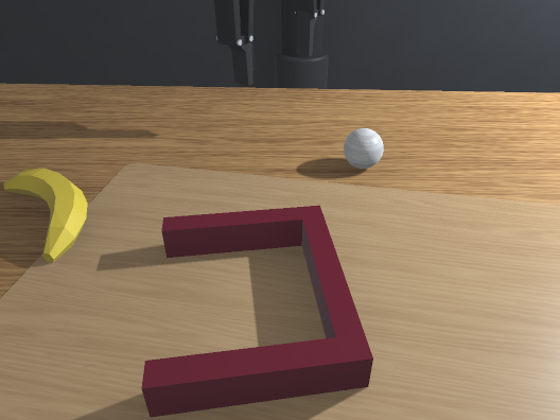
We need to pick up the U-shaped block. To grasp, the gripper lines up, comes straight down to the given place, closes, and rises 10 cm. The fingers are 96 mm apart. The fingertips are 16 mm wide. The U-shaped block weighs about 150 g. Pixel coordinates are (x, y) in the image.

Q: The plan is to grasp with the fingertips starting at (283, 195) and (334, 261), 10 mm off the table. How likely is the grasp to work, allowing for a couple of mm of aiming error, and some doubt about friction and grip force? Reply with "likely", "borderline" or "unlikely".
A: unlikely
